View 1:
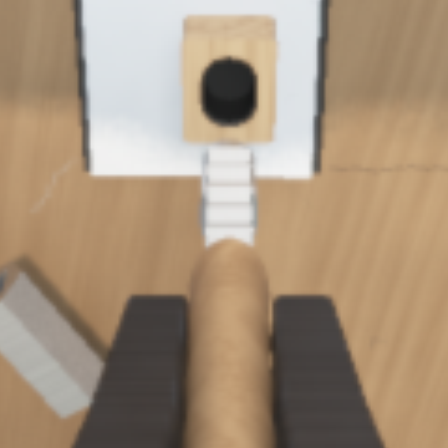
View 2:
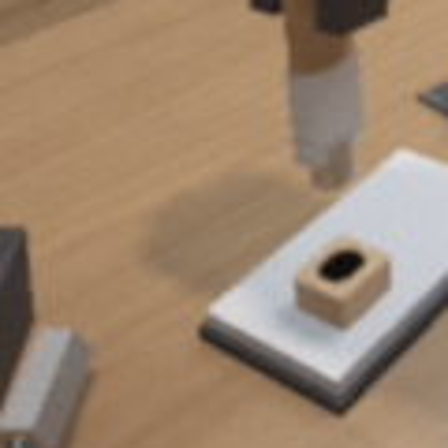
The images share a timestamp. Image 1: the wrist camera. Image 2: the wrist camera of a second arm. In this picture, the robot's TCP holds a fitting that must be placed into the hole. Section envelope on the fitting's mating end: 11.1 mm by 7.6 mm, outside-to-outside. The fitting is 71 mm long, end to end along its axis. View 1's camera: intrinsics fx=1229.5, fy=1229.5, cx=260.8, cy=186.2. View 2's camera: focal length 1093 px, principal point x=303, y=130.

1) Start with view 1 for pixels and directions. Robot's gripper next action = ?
It's lined up and straight, so guide it straight in.
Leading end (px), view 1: x=228, y=171
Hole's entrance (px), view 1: x=229, y=92
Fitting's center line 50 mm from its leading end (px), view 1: x=229, y=410
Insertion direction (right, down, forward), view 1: [-0.02, -0.52, 0.85]
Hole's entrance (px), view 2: x=341, y=265
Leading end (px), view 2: x=333, y=178
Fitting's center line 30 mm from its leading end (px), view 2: x=322, y=56
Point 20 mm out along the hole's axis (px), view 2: x=335, y=194
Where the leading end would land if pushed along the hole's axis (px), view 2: x=341, y=265
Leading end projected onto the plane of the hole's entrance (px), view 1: x=229, y=93
